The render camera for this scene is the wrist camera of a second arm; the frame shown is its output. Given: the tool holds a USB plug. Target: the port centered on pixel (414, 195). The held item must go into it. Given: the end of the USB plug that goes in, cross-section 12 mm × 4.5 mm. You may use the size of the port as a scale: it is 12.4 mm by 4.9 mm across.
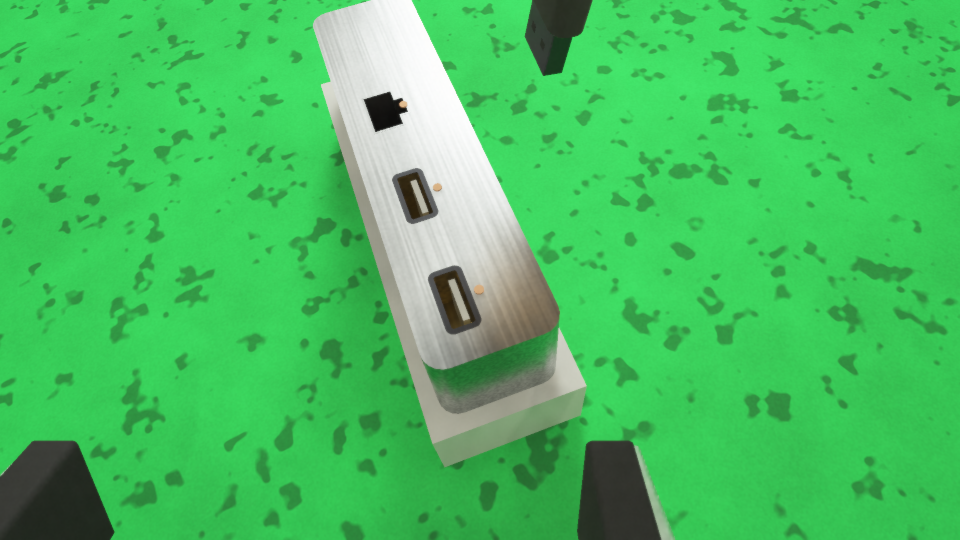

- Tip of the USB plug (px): [542, 54]
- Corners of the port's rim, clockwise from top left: [396, 178], [417, 171], [433, 212], [412, 220]
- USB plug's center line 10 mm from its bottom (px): [552, 17]
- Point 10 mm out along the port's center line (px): [406, 165]
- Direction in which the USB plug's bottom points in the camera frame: [-0.11, 0.46, 0.88]
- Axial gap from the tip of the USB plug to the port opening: 15.5 mm
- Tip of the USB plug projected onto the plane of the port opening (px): [542, 107]
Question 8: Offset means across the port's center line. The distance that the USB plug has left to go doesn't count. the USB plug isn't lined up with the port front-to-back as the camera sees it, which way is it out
back, away from the camera
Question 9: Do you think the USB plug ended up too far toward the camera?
No
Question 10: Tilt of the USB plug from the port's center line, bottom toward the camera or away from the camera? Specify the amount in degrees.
Away, 5 degrees
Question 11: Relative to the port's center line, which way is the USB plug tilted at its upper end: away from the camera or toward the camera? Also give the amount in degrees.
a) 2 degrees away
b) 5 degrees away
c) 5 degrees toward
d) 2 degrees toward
c
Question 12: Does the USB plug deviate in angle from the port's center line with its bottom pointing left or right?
Left
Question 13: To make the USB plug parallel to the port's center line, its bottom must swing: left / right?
Right
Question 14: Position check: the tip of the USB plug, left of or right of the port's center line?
Right
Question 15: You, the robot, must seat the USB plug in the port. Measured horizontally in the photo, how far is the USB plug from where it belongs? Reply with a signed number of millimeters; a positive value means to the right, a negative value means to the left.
+31.0 mm
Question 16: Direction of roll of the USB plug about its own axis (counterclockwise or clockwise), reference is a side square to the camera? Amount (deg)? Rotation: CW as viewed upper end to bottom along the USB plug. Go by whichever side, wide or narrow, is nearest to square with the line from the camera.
Counterclockwise, 31 degrees
